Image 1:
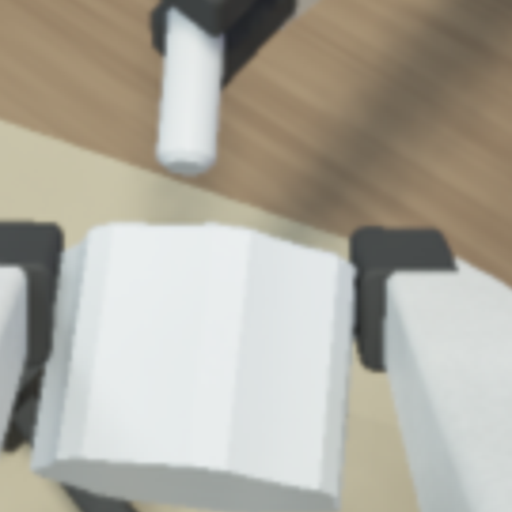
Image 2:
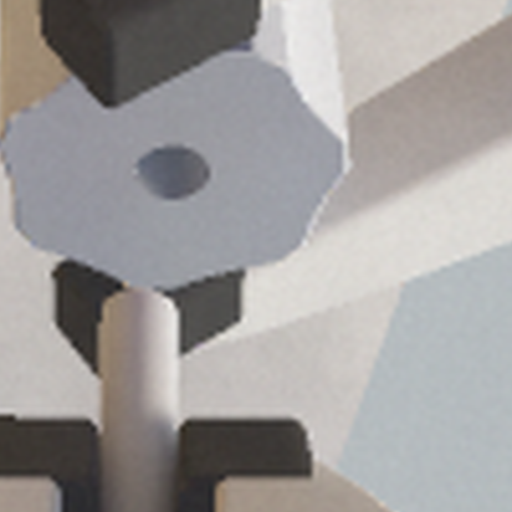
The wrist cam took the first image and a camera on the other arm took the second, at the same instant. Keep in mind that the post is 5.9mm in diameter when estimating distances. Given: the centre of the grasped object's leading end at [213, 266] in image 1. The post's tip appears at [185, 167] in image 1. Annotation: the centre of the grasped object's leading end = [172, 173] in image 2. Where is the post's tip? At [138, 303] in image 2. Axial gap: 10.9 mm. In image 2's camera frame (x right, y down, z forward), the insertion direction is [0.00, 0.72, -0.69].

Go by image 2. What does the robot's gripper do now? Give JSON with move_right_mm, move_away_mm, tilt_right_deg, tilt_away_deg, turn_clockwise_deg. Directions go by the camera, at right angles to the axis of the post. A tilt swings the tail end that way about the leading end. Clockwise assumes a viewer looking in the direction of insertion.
{"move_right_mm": -2.8, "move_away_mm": 3.5, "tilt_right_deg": 2, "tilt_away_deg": -3, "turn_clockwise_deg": 0}
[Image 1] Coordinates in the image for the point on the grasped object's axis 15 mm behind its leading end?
[195, 421]
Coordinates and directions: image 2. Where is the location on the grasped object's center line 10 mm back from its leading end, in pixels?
[167, 89]
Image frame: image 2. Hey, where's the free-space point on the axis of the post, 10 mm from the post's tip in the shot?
[138, 209]
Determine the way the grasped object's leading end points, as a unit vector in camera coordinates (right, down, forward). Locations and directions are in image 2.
[0.03, 0.69, -0.73]
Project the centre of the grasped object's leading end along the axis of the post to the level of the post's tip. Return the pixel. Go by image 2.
[173, 275]
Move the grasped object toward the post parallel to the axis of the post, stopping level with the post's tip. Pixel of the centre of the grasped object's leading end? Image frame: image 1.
[220, 160]
